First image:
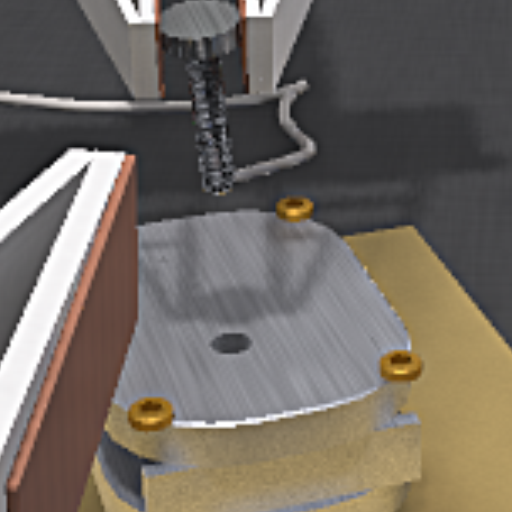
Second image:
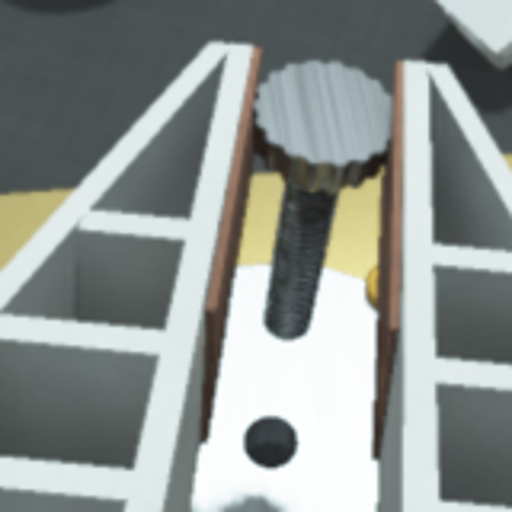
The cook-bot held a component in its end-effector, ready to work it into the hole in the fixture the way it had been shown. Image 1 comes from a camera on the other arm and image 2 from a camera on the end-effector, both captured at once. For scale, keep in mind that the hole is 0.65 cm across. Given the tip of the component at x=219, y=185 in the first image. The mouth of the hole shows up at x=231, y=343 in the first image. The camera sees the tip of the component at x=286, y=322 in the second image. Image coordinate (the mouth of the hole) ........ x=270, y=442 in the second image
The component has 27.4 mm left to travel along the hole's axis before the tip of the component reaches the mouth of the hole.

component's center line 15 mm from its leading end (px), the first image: x=208, y=100
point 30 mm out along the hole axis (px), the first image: x=222, y=169
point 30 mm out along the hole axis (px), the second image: x=280, y=308
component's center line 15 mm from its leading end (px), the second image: x=305, y=219
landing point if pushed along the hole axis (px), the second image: x=276, y=442
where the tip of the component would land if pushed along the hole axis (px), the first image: x=227, y=343
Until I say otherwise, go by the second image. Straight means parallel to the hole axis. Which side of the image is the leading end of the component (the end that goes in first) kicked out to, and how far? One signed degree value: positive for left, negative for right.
4°
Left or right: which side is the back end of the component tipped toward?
Right
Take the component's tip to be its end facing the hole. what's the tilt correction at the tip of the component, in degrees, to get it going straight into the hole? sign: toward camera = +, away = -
-8°
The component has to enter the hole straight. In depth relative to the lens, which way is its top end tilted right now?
Away from the lens
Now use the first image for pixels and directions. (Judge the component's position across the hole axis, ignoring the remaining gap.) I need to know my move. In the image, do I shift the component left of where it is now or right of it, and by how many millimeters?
Right of it, 0.7 mm
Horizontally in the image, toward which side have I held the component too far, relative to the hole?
The left.
